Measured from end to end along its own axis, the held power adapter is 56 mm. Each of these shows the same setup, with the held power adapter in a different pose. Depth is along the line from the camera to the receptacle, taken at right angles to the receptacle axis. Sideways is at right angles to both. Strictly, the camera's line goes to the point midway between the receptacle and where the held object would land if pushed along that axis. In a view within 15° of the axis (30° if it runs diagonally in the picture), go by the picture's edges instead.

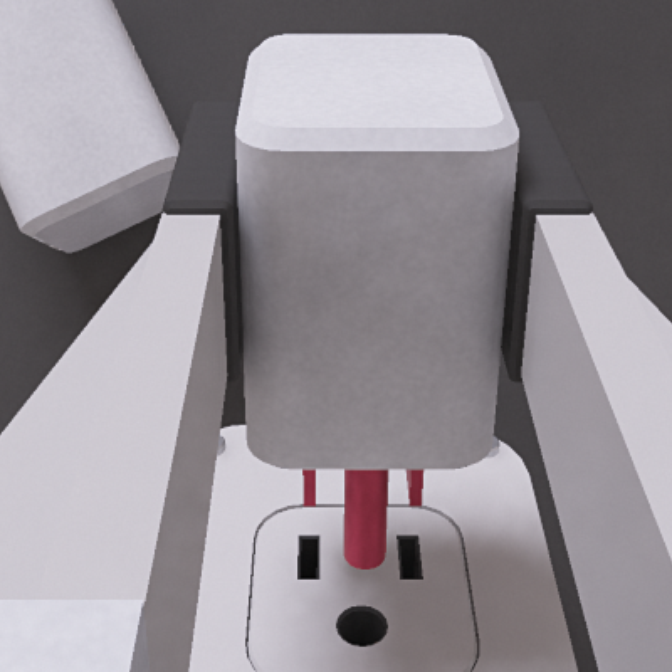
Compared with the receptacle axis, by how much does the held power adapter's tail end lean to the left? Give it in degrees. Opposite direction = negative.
0
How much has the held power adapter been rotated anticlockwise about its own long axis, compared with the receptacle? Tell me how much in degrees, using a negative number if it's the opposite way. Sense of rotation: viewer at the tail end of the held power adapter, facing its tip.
0
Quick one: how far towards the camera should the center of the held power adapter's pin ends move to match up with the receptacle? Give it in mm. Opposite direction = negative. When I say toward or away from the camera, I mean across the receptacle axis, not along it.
0
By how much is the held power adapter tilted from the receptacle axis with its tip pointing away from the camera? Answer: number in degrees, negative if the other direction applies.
0

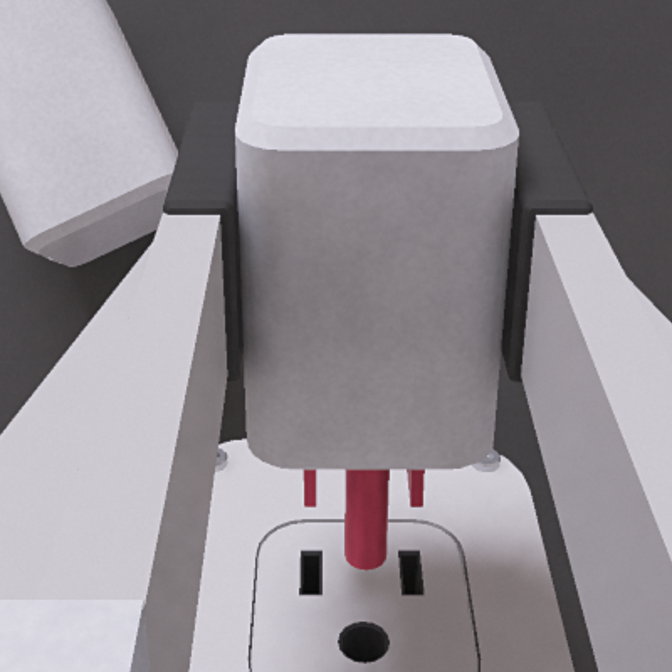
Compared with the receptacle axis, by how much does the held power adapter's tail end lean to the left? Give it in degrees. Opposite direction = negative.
0
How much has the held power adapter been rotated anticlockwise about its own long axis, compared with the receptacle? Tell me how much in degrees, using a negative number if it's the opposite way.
0
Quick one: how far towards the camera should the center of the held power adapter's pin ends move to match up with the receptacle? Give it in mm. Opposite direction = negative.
0
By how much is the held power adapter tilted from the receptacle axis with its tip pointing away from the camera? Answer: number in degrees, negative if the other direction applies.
0

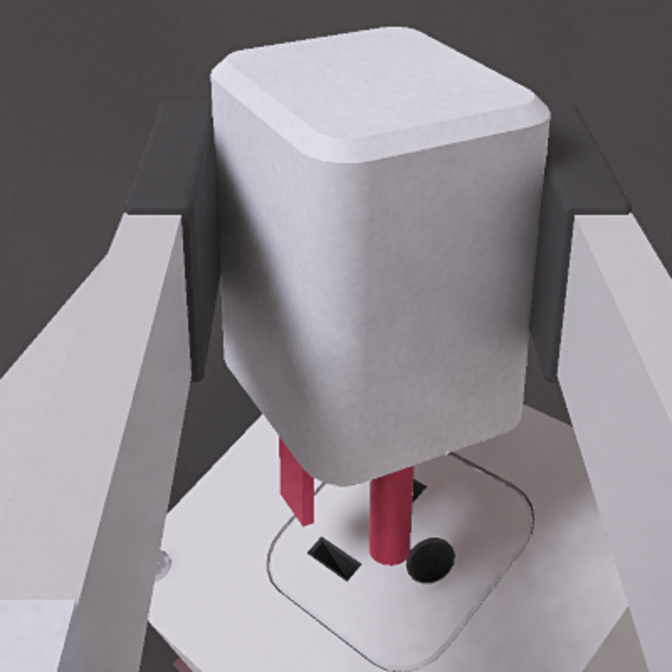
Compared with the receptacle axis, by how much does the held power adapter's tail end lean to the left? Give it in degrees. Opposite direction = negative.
-24
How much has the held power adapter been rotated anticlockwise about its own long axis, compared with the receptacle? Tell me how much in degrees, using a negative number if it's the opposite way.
-16
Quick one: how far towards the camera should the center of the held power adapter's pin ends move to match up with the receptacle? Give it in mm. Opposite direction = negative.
-1
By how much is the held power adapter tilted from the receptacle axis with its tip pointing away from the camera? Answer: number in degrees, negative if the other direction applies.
-2

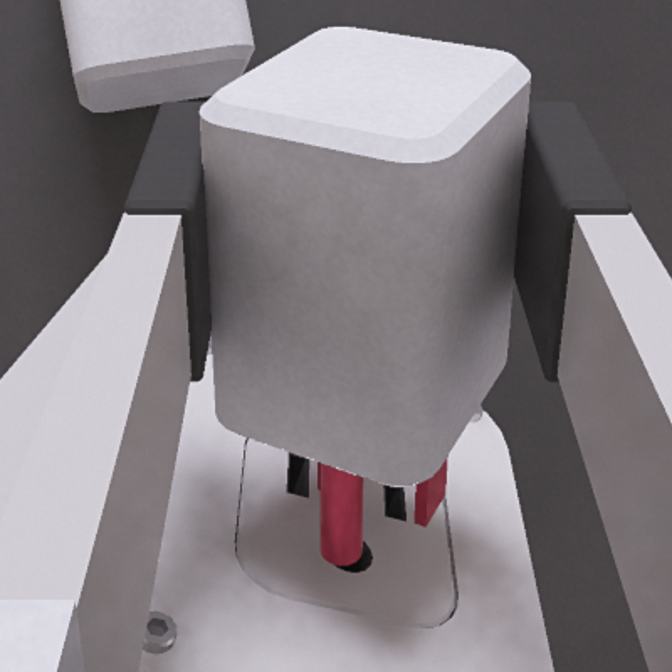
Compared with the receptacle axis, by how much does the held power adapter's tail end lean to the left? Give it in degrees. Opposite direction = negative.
17
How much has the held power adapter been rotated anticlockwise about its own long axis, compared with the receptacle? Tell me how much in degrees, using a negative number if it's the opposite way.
-27
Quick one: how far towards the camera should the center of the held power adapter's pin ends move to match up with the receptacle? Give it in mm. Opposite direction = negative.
-3

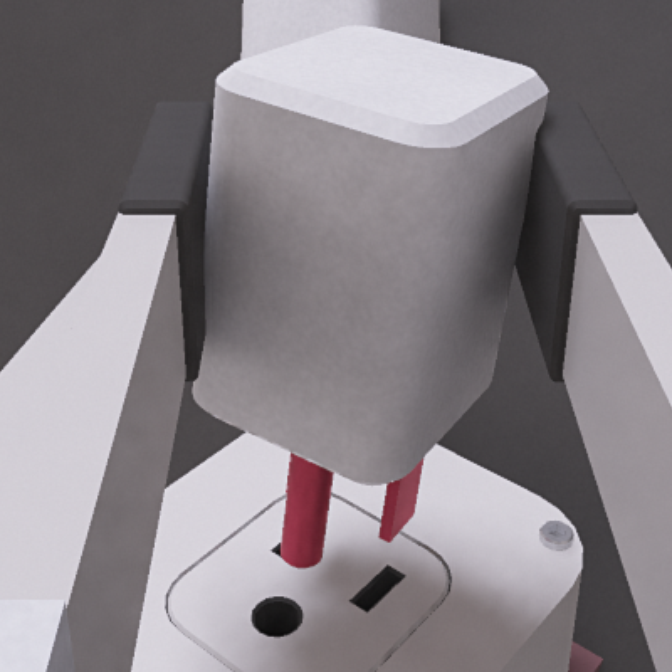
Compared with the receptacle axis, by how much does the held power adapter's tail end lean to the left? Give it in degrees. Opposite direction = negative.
-6
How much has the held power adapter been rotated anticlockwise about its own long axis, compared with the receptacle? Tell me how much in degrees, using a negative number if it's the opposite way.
9
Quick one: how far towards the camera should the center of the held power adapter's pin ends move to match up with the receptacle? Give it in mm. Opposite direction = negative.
-1
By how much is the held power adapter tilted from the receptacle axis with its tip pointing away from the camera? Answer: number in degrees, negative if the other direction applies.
-3

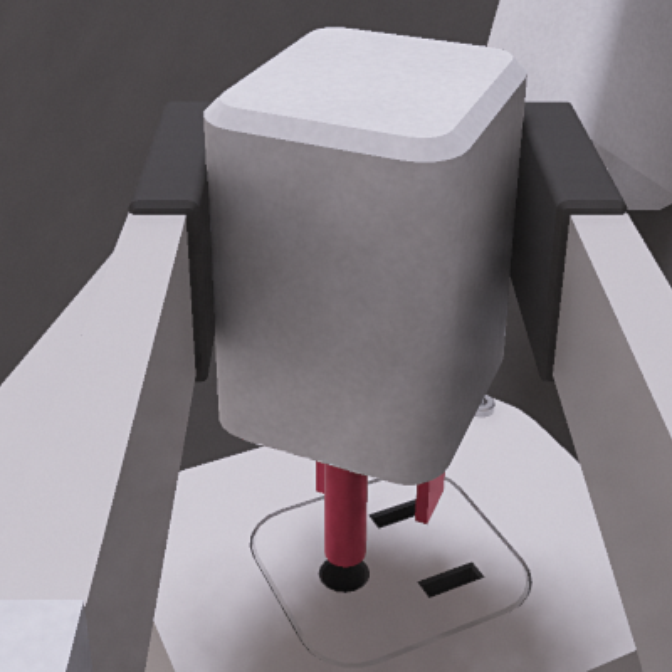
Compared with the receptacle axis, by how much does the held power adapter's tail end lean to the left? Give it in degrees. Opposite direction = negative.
0
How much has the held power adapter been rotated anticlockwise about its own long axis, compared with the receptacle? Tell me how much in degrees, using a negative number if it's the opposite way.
41
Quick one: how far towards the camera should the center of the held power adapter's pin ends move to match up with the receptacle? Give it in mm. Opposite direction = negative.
-1
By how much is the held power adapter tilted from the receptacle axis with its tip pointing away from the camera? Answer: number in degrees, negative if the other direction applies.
1

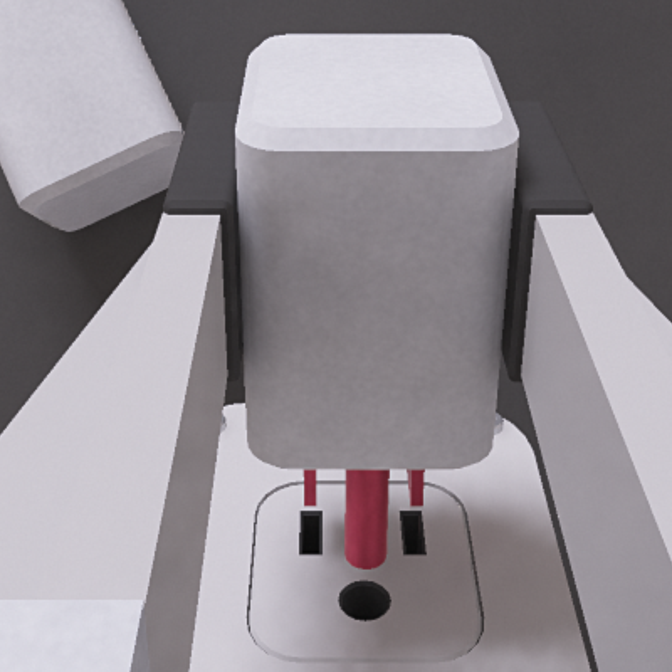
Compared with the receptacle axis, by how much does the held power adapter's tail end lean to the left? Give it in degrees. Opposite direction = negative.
0
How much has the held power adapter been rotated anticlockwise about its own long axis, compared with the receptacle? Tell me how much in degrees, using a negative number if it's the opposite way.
0
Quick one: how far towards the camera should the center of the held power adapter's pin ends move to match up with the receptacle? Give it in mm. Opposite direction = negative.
0
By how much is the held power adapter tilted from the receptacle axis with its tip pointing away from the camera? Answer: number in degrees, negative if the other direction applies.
0

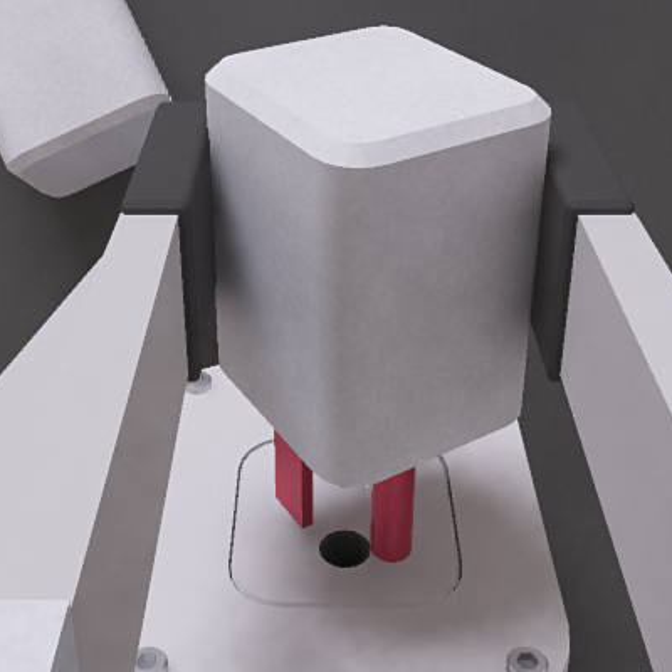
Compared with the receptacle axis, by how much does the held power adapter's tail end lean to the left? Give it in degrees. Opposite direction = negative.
0
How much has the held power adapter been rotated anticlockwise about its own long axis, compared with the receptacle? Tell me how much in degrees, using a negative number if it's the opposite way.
32
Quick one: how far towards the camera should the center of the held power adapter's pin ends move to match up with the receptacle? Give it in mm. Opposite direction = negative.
-4
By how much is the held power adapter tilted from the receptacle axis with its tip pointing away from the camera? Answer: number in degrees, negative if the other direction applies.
1
